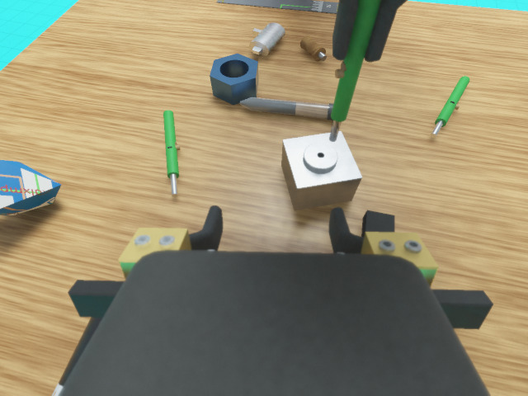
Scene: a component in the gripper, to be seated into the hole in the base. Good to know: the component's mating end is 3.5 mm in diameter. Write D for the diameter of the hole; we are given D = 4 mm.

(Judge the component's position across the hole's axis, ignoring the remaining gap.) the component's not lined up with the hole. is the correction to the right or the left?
to the left
